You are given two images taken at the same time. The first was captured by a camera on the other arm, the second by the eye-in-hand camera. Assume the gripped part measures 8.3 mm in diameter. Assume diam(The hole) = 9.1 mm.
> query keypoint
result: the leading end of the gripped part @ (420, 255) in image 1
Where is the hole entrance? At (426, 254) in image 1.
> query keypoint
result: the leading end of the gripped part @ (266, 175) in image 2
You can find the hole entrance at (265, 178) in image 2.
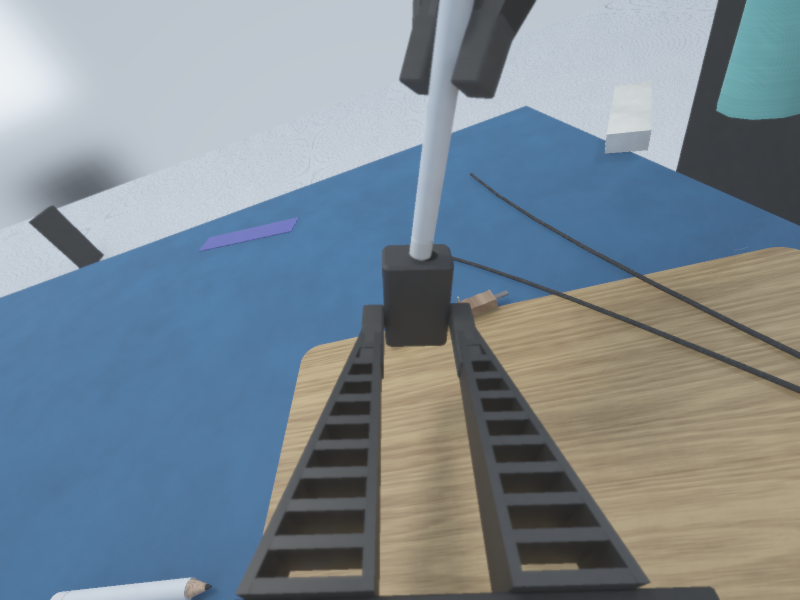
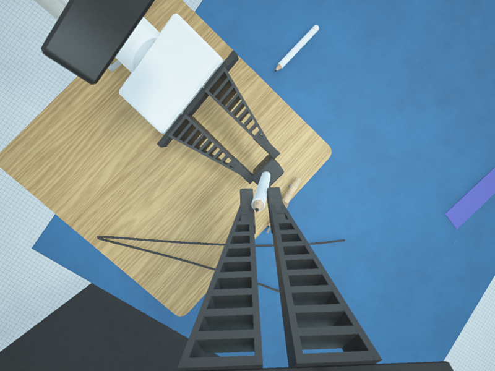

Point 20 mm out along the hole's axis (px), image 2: (266, 183)
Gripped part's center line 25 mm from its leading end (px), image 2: (264, 182)
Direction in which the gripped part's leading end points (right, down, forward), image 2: [0.15, -0.27, 0.95]
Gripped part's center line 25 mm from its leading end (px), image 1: (428, 195)

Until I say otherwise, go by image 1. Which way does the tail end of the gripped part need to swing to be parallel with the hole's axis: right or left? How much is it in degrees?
Left, 6°

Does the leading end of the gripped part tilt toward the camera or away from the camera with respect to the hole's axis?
Away
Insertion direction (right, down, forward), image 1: [0.01, 0.79, 0.61]
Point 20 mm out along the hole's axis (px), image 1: (428, 206)
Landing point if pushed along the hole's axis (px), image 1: (419, 256)
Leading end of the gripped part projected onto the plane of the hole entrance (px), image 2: (266, 175)
